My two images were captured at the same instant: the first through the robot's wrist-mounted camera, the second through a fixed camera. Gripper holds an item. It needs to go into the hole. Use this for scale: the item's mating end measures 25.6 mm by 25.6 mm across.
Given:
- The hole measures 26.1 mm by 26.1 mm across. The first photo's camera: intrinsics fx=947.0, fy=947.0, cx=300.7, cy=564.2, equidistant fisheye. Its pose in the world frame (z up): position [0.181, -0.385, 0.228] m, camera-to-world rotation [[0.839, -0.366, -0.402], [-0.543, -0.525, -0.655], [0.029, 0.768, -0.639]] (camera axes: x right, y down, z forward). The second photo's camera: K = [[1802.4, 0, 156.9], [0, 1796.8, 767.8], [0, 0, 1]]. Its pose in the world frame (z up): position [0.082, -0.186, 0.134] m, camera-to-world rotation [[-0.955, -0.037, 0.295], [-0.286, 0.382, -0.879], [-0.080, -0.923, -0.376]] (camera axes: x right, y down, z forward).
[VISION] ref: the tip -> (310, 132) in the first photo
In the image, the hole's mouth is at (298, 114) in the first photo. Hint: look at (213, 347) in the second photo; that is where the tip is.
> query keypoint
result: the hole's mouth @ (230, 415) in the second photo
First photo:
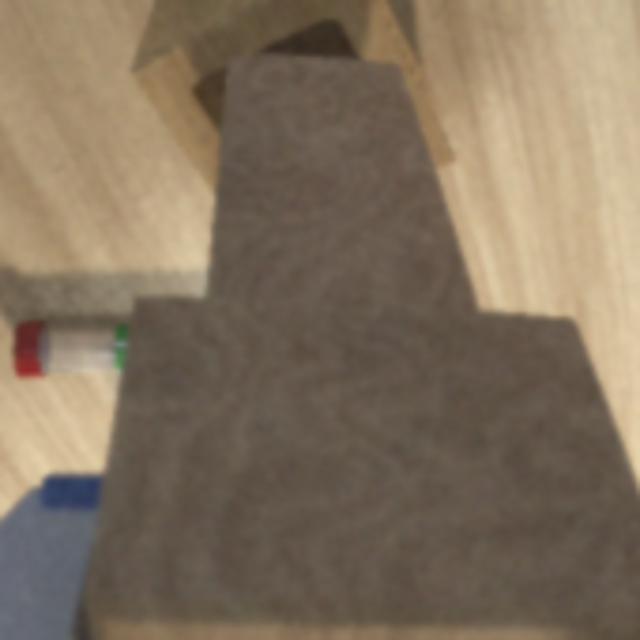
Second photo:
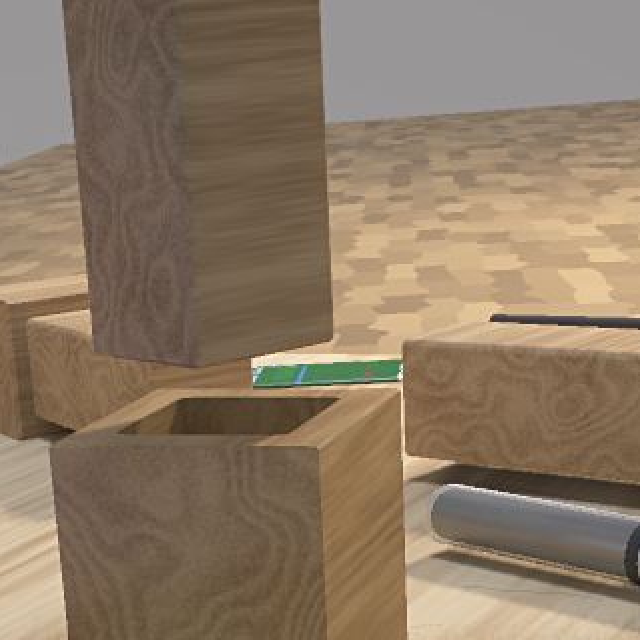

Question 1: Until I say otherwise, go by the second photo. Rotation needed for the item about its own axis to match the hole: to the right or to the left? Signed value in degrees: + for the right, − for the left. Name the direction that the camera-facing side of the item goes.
+31
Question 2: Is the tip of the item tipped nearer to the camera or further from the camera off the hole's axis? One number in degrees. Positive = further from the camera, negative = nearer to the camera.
0
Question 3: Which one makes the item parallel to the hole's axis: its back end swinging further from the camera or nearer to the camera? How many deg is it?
0°
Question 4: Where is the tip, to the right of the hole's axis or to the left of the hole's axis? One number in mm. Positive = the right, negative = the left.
-1.8
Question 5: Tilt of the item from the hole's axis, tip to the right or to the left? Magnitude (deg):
0°
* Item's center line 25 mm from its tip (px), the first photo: (317, 208)
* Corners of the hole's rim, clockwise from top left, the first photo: (187, 85), (335, 14), (404, 146), (264, 207)
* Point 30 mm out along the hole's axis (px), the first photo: (304, 199)
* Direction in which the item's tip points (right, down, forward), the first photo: [-0.03, -0.77, 0.64]
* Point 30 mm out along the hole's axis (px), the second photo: (216, 200)
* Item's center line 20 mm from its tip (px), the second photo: (203, 203)
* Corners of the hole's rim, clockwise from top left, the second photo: (112, 434), (181, 397), (343, 397), (286, 435)
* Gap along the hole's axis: 9.8 mm
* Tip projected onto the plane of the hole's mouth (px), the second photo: (217, 415)
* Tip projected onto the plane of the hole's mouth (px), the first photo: (308, 108)
